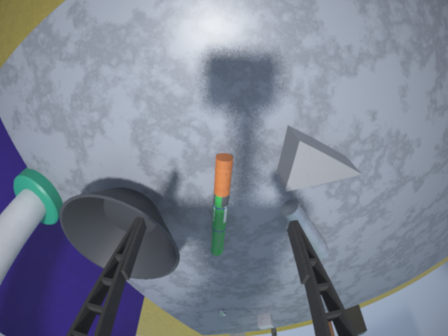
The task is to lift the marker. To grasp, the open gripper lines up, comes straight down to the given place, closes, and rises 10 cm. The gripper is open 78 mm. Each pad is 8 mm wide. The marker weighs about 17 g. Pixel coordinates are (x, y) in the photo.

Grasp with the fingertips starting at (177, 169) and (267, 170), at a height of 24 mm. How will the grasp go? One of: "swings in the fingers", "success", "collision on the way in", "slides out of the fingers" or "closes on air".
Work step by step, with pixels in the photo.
Way in: clear.
Between the pads: nothing. They close 8 mm short of it.
Answer: closes on air
